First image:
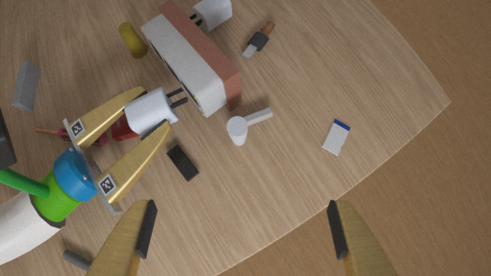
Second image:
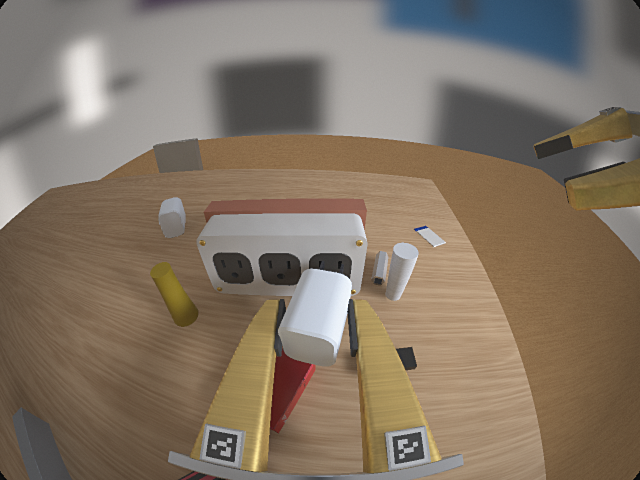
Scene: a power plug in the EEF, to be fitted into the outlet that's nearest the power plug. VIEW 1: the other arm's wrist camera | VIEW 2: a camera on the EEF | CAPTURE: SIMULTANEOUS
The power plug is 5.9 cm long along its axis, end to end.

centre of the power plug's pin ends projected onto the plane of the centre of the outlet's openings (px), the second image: [332, 266]
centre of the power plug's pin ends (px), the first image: [186, 96]
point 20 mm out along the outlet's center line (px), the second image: [331, 292]
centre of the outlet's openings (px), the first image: [190, 94]
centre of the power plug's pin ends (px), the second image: [332, 271]
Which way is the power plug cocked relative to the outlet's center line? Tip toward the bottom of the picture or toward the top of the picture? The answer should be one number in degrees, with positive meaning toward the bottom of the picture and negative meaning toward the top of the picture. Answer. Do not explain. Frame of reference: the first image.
12
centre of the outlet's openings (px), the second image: [330, 270]
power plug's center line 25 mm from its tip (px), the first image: [163, 107]
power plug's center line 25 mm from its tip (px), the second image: [323, 300]
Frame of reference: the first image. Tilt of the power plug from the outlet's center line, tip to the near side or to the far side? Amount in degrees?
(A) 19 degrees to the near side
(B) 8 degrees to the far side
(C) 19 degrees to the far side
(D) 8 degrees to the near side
D
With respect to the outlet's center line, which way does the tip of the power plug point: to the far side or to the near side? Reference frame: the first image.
near side
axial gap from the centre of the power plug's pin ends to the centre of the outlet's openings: 5 mm
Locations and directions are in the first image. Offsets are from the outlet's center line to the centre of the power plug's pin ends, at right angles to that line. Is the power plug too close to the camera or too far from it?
Too close
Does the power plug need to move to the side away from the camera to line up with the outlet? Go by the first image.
Yes
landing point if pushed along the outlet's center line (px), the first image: [190, 93]
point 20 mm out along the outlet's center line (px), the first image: [174, 106]
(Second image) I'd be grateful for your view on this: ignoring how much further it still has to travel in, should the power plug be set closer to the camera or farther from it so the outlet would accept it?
farther
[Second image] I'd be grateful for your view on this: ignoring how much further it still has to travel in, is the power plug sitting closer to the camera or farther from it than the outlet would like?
closer
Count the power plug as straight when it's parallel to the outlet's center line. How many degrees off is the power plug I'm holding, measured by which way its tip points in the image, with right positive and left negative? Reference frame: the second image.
15°
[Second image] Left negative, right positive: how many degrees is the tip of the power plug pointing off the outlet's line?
15°
